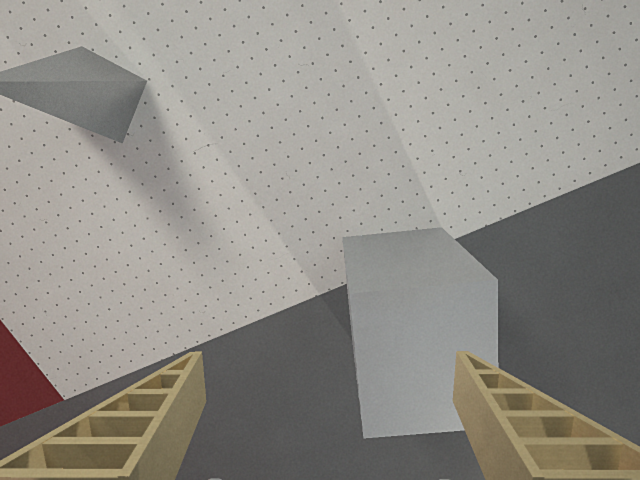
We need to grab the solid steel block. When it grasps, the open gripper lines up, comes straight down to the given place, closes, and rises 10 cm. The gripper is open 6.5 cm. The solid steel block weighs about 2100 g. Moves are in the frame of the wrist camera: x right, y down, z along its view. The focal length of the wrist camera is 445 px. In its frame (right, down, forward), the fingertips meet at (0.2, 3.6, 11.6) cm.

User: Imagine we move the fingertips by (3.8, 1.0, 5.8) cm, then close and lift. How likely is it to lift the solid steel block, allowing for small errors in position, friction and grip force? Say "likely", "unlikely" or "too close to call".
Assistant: too close to call

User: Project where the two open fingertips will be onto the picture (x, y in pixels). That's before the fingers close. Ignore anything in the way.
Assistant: (340, 355) and (507, 355)
